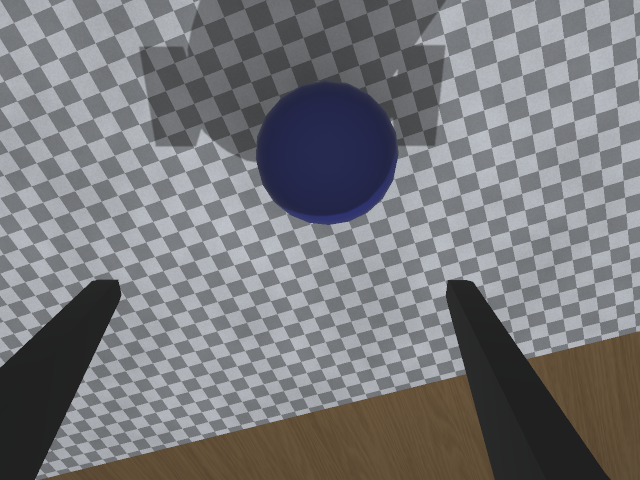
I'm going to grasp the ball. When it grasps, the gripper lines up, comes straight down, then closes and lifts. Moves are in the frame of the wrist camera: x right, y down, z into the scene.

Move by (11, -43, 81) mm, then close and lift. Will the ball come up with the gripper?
Yes

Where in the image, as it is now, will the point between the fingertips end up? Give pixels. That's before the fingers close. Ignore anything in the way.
(328, 154)

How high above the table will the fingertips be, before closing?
30 mm

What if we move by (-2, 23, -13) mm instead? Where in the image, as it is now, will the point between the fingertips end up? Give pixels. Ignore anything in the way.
(266, 408)

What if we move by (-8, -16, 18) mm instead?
(257, 217)

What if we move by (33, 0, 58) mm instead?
(395, 271)

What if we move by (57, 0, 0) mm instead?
(542, 287)

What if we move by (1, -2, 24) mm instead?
(293, 271)

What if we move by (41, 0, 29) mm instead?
(439, 277)

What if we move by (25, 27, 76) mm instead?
(364, 342)
